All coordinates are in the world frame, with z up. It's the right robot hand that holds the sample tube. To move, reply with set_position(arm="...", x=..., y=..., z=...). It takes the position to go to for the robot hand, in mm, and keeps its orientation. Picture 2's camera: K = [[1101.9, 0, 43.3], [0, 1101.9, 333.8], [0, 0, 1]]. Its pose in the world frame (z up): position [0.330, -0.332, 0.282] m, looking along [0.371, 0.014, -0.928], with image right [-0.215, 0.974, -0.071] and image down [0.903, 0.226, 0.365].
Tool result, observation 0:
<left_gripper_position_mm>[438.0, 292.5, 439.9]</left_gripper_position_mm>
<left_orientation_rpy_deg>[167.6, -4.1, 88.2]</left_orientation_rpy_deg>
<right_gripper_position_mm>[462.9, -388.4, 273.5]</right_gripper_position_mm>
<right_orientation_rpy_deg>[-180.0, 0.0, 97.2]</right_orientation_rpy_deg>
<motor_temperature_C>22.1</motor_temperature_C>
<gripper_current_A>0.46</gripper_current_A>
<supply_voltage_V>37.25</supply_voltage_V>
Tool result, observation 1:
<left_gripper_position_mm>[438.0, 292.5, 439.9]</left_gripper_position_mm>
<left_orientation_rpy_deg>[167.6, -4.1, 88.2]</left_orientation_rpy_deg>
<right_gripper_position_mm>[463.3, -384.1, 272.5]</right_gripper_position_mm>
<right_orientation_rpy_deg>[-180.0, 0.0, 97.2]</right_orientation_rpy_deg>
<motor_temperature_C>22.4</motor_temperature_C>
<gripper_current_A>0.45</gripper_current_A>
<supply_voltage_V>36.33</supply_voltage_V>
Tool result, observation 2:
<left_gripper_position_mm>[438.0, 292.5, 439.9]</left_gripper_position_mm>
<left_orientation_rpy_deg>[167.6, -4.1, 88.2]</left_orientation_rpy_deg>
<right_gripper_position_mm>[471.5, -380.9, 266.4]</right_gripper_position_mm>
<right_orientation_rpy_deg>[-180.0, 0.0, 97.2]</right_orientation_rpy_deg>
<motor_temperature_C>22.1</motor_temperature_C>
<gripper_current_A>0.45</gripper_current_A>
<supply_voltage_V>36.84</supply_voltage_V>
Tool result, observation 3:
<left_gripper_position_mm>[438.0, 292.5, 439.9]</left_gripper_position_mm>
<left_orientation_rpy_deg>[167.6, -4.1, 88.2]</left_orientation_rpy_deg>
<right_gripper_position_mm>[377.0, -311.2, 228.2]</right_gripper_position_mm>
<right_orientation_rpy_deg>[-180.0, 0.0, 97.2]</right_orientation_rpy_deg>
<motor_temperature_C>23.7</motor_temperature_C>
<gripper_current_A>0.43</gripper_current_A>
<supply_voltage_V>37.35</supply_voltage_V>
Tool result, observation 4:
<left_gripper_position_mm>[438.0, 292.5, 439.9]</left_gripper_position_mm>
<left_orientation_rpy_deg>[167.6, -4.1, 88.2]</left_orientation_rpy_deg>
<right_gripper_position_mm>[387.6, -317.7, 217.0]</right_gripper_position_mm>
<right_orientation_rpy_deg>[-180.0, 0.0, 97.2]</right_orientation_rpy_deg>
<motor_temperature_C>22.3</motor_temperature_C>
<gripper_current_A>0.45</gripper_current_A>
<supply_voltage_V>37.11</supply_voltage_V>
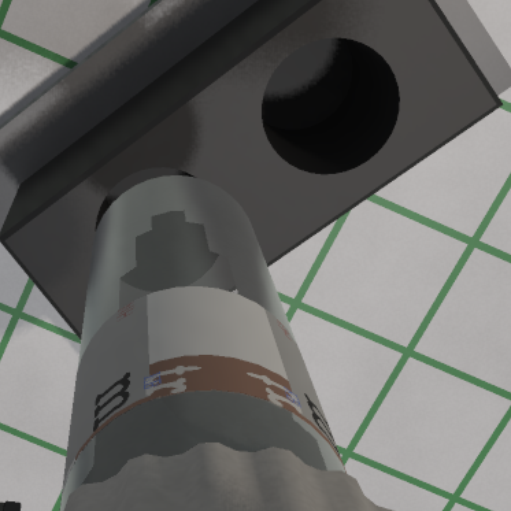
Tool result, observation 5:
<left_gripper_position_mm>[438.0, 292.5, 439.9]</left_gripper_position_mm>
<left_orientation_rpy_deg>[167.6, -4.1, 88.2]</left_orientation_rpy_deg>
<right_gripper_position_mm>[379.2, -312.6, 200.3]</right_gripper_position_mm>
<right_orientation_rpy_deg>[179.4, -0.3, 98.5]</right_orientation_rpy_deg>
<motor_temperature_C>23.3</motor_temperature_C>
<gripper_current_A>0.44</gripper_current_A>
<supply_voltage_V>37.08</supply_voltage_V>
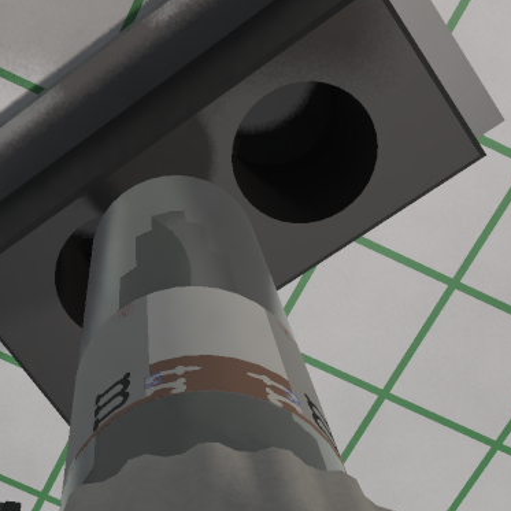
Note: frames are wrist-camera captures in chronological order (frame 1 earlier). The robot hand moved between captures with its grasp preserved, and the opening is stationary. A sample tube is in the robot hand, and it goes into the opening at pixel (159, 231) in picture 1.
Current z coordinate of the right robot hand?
200.3 mm

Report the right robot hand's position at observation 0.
[462.9, -388.4, 273.5]
